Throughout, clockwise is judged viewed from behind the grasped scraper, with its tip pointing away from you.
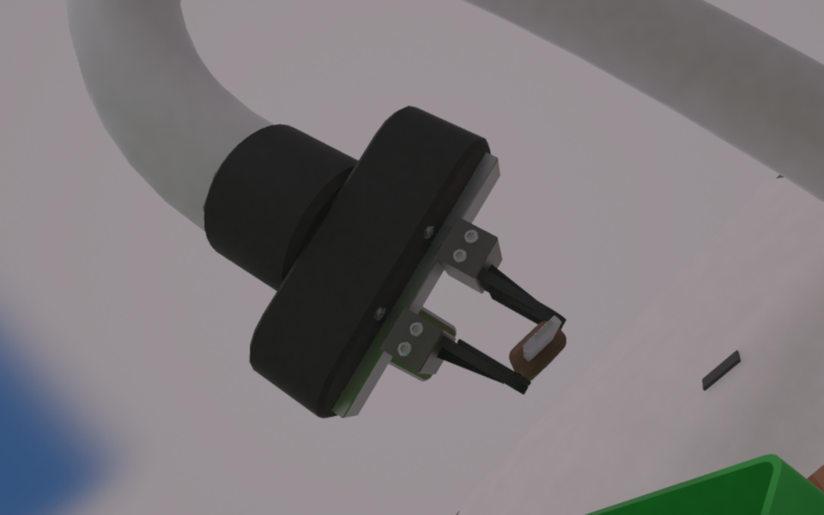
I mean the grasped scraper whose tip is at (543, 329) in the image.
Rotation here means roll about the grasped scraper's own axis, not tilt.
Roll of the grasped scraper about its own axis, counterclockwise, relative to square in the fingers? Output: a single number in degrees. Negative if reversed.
16
